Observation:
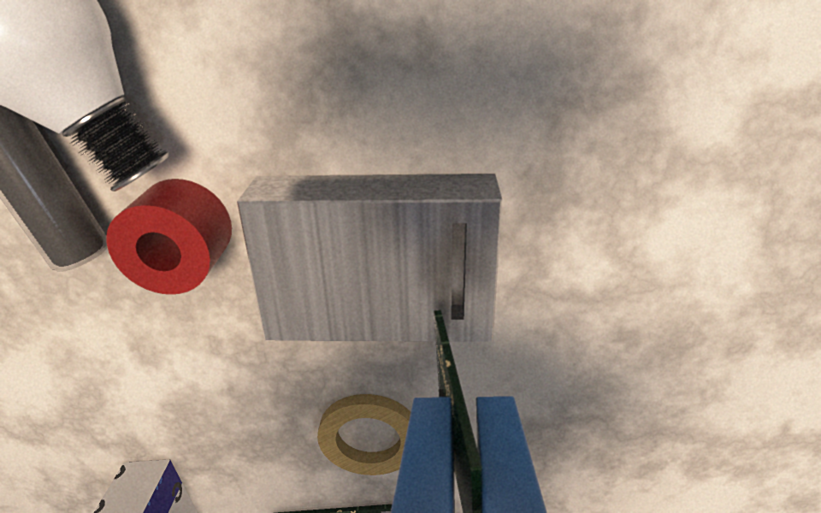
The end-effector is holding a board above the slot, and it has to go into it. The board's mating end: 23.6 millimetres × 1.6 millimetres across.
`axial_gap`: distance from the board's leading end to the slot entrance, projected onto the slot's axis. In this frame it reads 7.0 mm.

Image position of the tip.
(439, 353)

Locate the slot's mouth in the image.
(458, 274)

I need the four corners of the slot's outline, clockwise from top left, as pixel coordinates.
(452, 223), (467, 223), (464, 319), (451, 319)

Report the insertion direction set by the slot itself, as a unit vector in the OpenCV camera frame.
[0.04, -0.49, 0.87]

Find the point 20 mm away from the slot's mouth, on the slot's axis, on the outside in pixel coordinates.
(463, 330)

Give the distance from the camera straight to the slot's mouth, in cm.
11.9 cm

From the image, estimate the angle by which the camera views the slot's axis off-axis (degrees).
32

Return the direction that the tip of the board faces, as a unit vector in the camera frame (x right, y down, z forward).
[-0.09, -0.45, 0.89]

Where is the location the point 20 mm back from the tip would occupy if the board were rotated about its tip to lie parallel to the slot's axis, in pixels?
(441, 422)

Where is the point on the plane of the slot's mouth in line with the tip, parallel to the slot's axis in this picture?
(439, 334)

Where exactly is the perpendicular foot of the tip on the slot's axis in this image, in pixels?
(460, 291)

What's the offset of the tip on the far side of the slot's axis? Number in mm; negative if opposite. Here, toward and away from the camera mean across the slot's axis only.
16

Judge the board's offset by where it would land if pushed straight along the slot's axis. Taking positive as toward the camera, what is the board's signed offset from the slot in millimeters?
-16 mm

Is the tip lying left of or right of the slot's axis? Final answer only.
Left

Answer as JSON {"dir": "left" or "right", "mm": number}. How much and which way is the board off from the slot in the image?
{"dir": "left", "mm": 5}

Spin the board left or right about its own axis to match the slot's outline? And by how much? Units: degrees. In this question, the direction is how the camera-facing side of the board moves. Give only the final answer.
3 degrees right

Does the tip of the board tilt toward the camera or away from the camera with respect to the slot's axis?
Away

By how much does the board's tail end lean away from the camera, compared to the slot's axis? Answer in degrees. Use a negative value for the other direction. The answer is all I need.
-2
